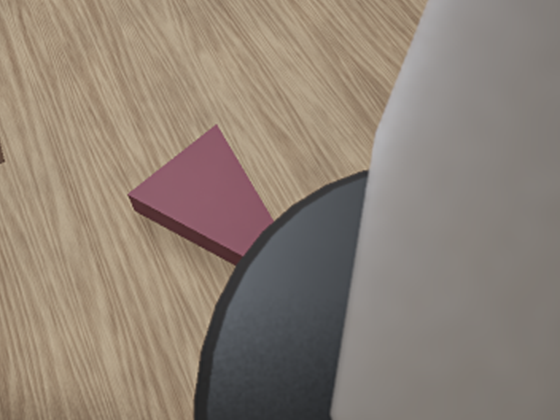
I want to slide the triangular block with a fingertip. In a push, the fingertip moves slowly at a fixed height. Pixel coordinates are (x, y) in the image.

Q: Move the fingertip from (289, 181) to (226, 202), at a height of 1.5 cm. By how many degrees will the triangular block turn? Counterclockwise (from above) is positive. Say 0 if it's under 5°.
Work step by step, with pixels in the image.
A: In the image, it goes mostly left.
The center of mass is at (217, 208).
The push's line passes through the center of mass.
Pushing left, through the center of mass, slides it with almost no turn.
Answer: 0
